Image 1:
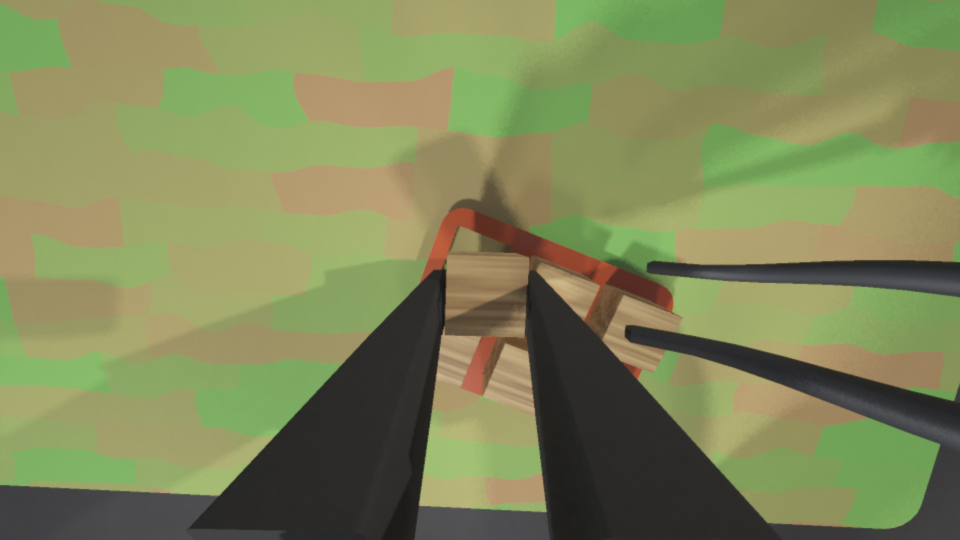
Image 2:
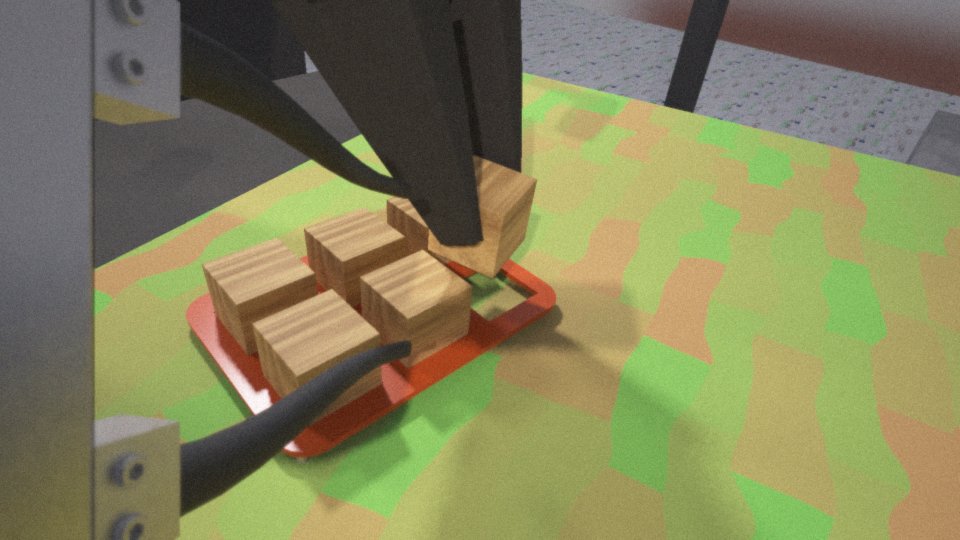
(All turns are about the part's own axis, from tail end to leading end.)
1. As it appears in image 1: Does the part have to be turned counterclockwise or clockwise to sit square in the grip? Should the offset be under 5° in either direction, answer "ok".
ok
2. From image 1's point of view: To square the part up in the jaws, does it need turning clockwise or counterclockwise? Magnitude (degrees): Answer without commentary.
2° counterclockwise
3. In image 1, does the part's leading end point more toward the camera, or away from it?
Away
